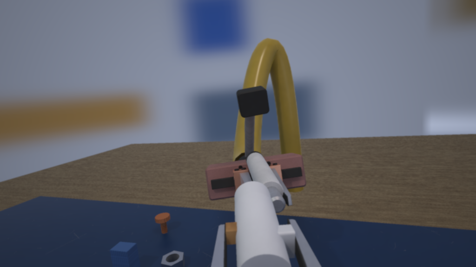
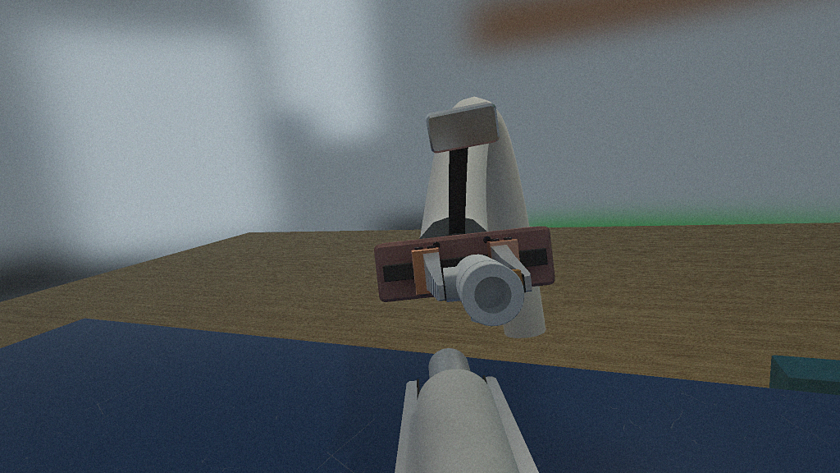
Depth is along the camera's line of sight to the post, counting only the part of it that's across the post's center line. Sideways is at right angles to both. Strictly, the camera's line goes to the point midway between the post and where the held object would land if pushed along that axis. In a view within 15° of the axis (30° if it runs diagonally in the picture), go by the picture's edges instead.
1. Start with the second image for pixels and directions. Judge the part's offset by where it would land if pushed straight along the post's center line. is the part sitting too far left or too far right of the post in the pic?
too far right
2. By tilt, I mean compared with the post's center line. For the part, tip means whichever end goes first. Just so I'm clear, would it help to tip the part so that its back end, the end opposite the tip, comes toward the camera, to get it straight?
Yes
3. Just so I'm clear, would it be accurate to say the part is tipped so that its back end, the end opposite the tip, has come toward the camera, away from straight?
No
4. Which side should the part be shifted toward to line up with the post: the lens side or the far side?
the far side
